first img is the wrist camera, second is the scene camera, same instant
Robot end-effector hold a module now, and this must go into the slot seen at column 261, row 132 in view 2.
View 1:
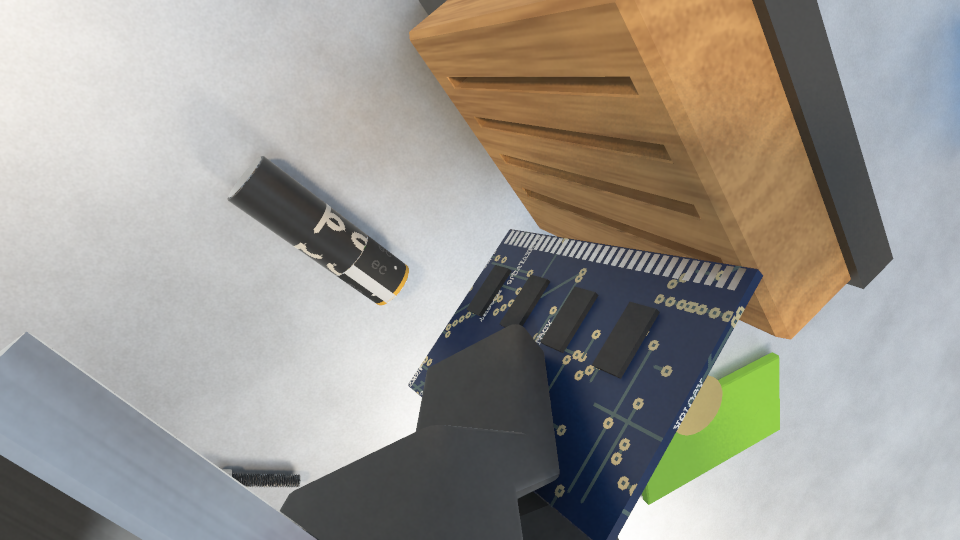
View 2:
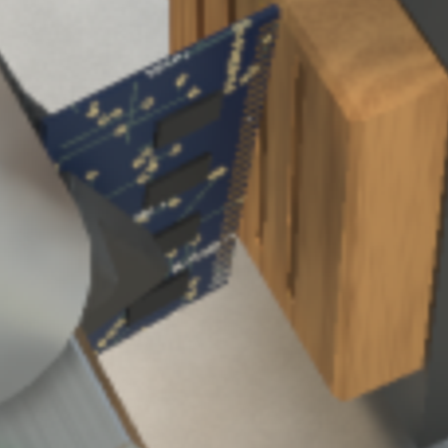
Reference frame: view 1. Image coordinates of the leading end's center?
[604, 245]
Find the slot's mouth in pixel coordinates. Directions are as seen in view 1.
[575, 179]
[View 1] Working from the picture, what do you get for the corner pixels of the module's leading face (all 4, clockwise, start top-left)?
[512, 228], [751, 267], [756, 273], [517, 232]
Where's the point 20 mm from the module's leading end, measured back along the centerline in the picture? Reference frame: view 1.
[548, 337]
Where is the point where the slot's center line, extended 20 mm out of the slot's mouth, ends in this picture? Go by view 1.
[500, 246]
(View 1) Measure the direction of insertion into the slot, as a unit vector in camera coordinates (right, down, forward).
[0.73, -0.67, 0.12]
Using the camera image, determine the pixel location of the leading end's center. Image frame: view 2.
[251, 149]
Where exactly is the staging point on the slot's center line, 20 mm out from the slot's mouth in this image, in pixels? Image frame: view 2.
[147, 179]
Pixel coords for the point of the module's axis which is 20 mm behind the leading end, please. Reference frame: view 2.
[147, 203]
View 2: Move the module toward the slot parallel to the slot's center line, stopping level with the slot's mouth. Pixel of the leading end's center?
[288, 133]
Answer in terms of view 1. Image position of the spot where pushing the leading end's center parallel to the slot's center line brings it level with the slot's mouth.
[629, 222]
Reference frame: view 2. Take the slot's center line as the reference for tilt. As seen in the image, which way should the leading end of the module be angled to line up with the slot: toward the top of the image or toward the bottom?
bottom
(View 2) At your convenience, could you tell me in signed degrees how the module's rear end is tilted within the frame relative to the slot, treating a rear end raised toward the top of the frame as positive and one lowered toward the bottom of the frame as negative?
-5°
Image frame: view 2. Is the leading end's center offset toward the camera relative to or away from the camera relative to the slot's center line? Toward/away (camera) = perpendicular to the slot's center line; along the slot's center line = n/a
toward
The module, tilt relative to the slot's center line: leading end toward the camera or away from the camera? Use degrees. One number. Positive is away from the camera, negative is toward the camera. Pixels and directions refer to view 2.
14
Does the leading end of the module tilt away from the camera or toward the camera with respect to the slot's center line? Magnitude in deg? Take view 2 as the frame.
away, 14°
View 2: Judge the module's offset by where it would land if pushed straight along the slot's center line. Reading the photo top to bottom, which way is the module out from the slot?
Toward the bottom
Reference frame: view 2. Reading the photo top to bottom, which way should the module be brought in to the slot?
Toward the top
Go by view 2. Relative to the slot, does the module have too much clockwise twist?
No.
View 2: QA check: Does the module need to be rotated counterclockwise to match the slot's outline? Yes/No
No
